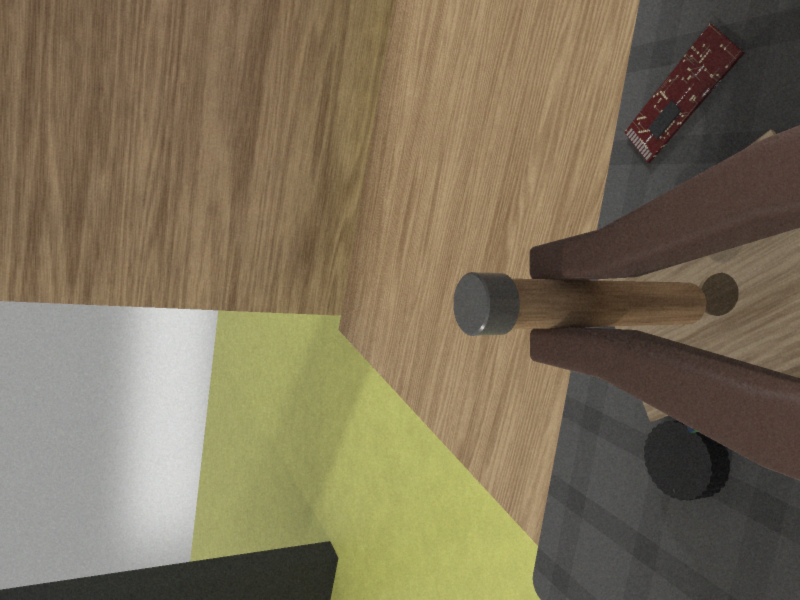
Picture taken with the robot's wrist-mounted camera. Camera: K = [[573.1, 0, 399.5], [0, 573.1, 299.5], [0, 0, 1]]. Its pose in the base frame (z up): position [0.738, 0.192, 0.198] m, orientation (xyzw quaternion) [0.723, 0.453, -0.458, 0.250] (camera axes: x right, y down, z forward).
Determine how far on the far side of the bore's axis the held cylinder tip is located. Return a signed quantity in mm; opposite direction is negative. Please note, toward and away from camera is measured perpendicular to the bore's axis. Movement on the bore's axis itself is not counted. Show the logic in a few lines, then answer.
Leading end at [686, 303], bore at [717, 294]
Gap along the axis ≈ 13.2 mm
Pushed straight in, it lands at [714, 305]
Its miss has a component of 1.2 px further from the camera
Scale that way ≈ 3.05 px/mm
Offset = 1.2 / 3.05 = 0.4 mm
=> 0.4
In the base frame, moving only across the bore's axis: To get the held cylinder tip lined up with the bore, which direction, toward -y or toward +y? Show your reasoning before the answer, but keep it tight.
Move toward the bottom of the picture ≈ -3.6 mm, along [0.85, -0.53, 0.00]
Move further from the camera ≈ -0.4 mm, along [-0.53, -0.85, 0.00]
y: -3.6 × -0.53 + -0.4 × -0.85 = 2.2 mm
=> +y
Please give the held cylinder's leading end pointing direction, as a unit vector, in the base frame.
[-0.05, 0.02, -1.00]
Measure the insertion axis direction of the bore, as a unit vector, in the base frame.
[0.00, 0.00, -1.00]
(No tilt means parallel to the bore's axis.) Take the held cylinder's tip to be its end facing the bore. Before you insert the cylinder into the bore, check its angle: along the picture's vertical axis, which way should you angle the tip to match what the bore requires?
Down
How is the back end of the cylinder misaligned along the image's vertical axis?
Tilted down
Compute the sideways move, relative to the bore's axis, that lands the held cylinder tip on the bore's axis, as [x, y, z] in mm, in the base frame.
[-2.8, 2.2, 0.0]
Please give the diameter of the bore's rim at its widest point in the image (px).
44 px
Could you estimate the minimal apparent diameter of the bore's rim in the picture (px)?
41 px
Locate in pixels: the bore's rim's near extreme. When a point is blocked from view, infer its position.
[738, 295]
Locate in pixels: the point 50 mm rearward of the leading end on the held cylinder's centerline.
[559, 303]
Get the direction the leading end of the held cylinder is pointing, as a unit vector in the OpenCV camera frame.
[0.89, 0.00, 0.46]
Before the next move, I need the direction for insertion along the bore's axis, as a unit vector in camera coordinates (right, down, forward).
[0.89, 0.05, 0.46]
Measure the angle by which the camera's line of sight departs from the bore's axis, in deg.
34°
